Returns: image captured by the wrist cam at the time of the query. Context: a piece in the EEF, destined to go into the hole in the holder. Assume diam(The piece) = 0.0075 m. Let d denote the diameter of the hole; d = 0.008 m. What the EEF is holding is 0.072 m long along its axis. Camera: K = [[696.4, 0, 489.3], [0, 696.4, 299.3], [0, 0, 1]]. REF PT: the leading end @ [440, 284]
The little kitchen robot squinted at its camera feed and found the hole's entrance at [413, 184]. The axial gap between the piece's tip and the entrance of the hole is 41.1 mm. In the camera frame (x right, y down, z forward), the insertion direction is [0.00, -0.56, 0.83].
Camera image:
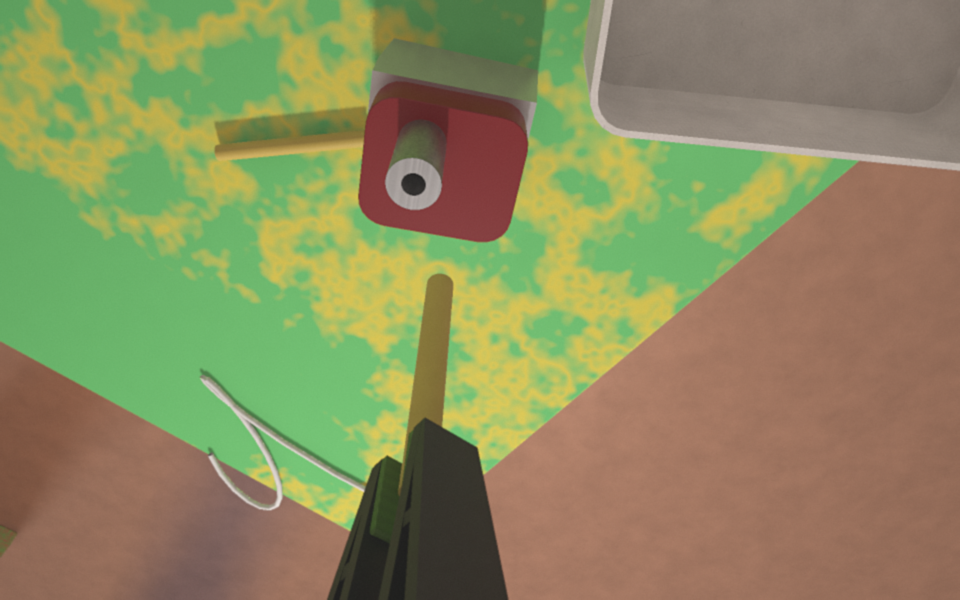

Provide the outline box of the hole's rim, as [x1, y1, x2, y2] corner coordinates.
[401, 172, 426, 195]
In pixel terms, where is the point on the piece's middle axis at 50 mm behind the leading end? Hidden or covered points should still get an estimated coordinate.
[426, 412]
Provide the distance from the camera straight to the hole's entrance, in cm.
22.6 cm
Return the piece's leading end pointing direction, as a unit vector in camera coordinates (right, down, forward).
[0.00, -0.58, 0.81]
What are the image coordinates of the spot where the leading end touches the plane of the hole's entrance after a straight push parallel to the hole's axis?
[447, 217]
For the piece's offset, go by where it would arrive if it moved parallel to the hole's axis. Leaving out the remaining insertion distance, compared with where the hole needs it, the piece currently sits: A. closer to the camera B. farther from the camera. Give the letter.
B
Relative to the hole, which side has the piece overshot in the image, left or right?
Right
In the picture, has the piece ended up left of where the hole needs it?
No
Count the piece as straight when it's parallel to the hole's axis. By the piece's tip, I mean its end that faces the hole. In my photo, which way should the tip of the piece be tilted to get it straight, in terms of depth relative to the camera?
Away from the camera
